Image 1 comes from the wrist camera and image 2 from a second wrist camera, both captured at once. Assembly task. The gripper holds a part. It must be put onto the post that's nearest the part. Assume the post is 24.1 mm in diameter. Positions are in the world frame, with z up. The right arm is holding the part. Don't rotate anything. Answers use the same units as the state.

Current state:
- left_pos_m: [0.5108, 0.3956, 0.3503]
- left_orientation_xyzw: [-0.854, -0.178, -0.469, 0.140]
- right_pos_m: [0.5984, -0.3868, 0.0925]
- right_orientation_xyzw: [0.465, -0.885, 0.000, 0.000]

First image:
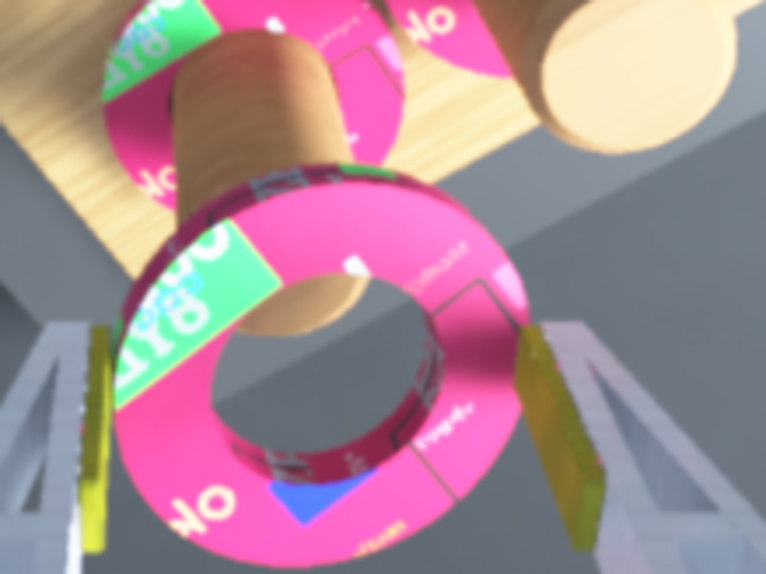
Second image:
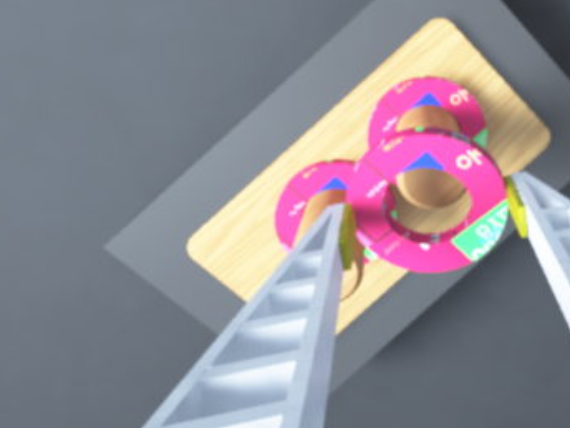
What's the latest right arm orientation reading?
[0.465, -0.885, 0.000, 0.000]
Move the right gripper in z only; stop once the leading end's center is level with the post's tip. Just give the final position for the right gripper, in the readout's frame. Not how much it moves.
[0.5984, -0.3868, 0.0786]
